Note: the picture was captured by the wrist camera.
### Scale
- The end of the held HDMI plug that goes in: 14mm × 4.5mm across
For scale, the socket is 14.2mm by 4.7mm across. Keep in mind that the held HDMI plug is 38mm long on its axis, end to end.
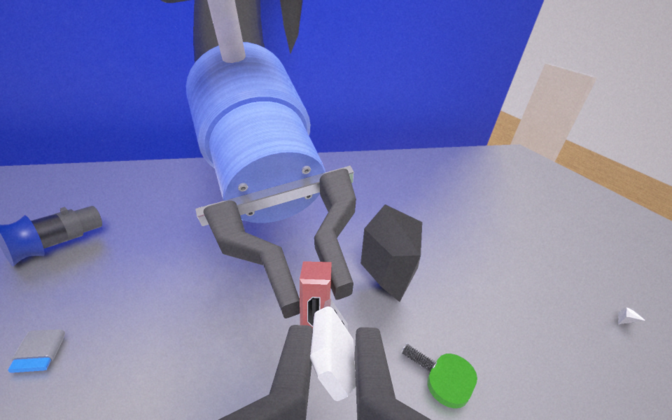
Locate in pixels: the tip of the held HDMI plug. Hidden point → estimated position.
[334, 313]
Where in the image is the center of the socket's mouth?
[313, 311]
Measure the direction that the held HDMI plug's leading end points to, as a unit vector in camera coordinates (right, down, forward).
[0.01, -0.35, 0.94]
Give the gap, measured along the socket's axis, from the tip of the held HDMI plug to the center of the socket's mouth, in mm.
2.9
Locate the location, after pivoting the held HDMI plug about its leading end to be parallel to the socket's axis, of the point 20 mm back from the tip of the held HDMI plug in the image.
[333, 347]
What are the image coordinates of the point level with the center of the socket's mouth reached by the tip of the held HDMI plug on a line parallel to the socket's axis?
[334, 308]
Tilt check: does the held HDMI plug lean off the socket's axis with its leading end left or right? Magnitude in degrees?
0.4° left
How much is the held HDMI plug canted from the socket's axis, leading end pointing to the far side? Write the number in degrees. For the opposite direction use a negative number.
1.1
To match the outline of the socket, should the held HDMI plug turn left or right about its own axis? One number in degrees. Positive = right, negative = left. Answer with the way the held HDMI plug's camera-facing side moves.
31.1
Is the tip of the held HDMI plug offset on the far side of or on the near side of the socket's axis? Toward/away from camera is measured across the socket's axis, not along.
Near side
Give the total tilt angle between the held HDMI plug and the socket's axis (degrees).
1.1
